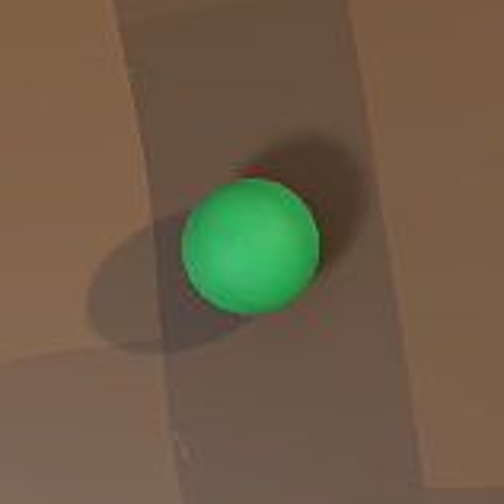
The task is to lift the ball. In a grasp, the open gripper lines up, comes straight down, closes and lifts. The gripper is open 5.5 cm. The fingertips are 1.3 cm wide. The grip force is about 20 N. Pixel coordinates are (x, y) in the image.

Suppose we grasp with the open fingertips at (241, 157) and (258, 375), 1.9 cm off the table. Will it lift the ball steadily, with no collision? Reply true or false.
true
